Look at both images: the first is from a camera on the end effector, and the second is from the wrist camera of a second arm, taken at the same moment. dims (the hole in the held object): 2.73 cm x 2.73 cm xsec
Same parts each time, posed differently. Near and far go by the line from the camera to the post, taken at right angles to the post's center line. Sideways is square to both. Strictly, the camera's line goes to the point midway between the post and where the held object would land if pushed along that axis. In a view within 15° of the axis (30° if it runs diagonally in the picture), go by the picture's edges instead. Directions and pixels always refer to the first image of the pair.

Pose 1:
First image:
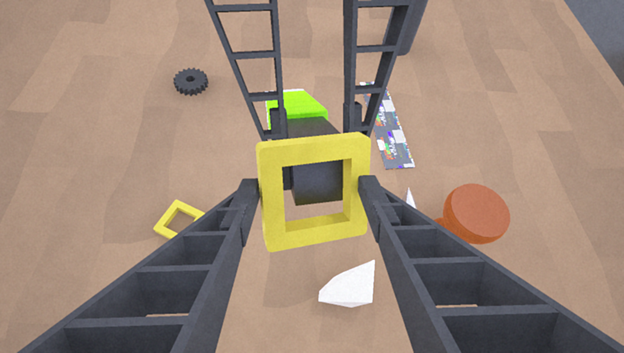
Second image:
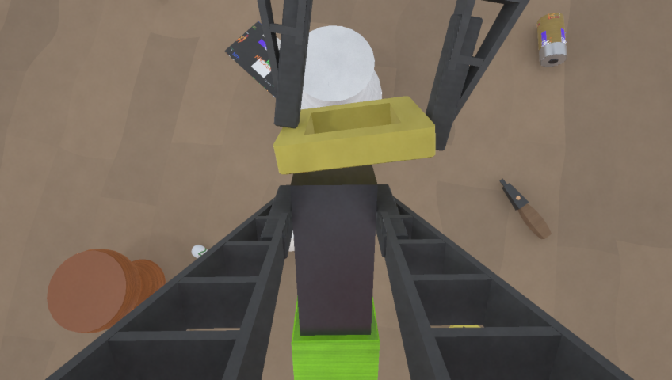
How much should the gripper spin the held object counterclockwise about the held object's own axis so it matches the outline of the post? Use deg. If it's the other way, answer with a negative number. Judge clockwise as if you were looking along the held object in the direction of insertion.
+1

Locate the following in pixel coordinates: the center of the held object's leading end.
(312, 187)

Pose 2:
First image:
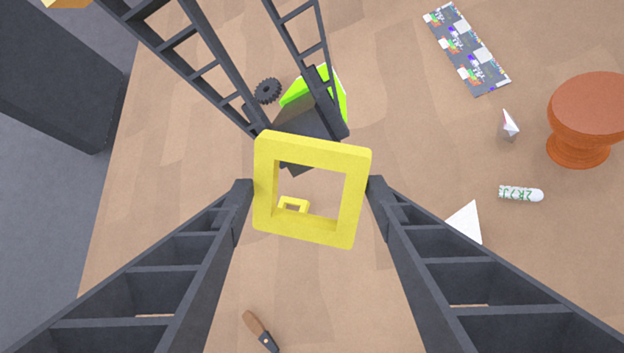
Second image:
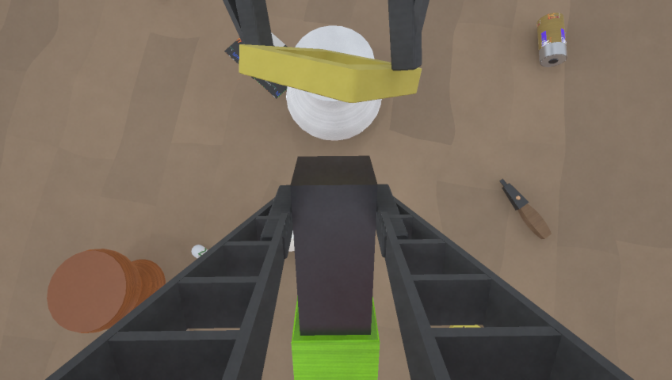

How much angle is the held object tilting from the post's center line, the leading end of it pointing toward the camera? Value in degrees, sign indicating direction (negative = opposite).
+6

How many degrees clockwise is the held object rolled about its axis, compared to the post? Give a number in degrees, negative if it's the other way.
+36

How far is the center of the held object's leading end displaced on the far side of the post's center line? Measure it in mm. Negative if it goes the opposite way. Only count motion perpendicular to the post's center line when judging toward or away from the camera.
+8

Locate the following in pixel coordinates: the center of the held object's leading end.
(310, 186)
